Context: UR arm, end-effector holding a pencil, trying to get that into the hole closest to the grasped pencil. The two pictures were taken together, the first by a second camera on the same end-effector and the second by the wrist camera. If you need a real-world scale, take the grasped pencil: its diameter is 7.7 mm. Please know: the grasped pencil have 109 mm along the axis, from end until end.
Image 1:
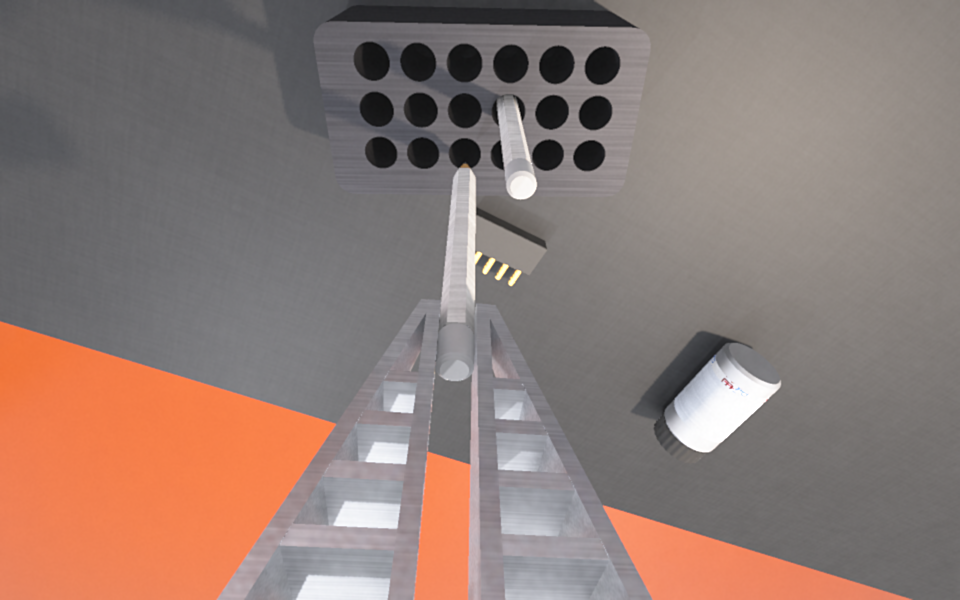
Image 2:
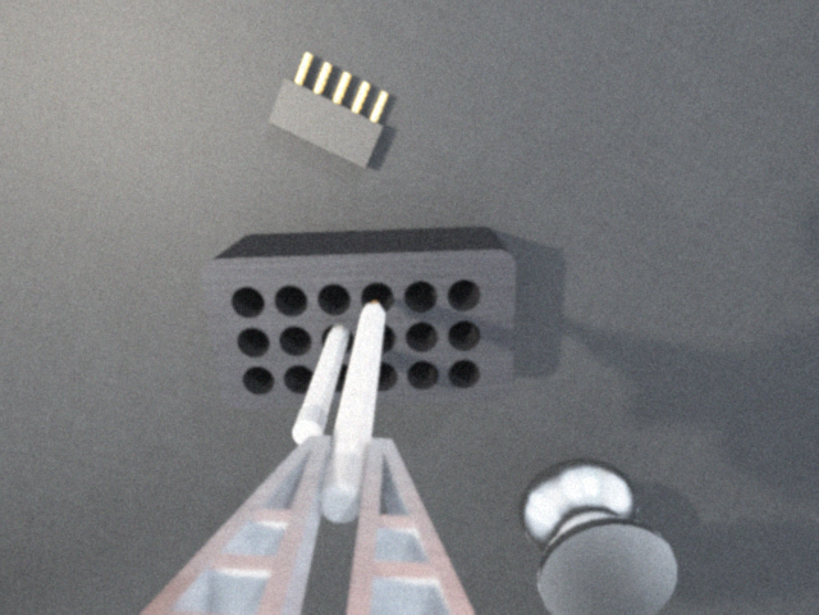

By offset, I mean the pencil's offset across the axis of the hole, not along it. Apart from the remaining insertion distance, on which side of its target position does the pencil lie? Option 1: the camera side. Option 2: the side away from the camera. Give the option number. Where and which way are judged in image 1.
2

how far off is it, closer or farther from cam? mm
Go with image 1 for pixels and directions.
farther, 1.1 mm

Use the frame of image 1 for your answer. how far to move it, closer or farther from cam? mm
closer, 1.1 mm
